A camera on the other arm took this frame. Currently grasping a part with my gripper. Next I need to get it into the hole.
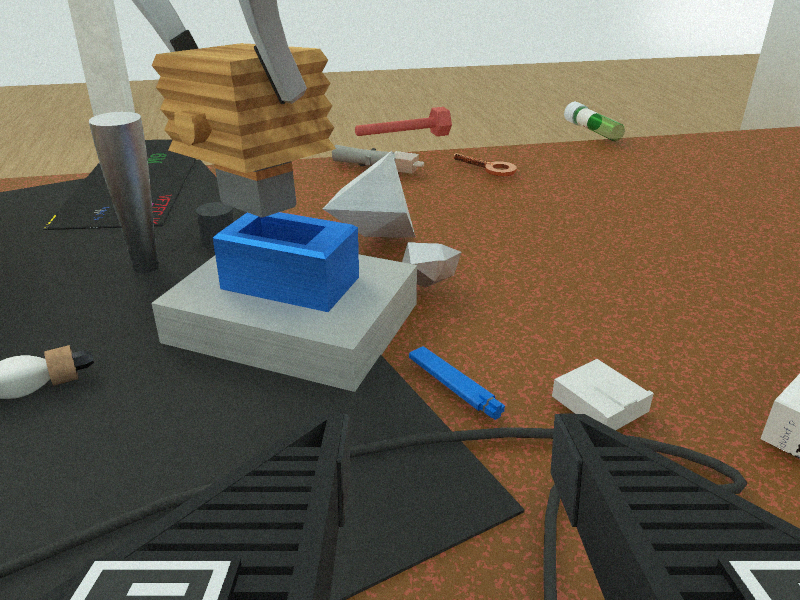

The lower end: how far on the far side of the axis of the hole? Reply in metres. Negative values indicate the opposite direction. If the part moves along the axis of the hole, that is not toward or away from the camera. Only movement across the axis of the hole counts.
+0.0037

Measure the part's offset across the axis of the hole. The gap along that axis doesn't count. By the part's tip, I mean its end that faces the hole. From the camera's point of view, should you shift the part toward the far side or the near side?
The near side

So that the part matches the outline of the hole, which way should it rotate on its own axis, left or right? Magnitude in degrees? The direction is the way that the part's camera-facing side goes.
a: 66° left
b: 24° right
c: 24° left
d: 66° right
b

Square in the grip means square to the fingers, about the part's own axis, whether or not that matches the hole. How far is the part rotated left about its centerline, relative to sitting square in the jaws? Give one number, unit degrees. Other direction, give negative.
0

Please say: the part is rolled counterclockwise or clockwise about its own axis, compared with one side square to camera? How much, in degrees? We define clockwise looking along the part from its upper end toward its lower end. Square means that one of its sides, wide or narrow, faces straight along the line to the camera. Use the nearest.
Counterclockwise, 32°

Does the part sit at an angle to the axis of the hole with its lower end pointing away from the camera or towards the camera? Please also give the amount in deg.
Towards, 5°

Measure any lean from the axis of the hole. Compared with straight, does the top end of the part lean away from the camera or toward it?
away

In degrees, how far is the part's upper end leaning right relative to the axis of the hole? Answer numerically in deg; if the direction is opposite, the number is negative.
-2

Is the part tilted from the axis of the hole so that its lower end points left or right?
Right
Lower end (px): (258, 205)
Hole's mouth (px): (282, 229)
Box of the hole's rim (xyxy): [237, 215, 326, 245]
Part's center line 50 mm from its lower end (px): (240, 82)
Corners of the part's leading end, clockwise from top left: (222, 203), (255, 194), (295, 207), (262, 217)
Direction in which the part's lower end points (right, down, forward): [0.05, 0.90, 0.43]
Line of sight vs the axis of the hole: 65°
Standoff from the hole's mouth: 0.0103 m
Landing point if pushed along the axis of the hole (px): (260, 227)
